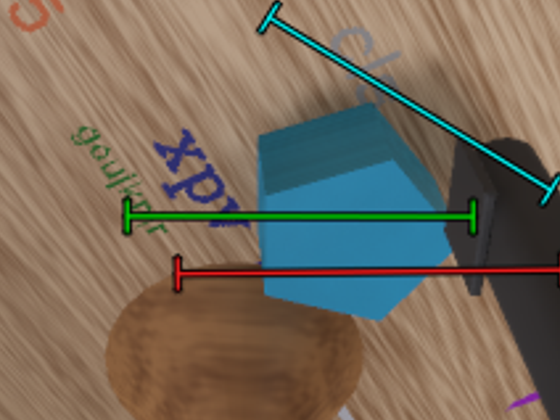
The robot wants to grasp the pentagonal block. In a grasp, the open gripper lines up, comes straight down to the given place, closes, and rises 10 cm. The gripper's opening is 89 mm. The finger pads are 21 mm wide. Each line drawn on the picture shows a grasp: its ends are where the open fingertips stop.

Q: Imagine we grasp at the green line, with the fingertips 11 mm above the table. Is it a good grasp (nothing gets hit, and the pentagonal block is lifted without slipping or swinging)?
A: Yes.
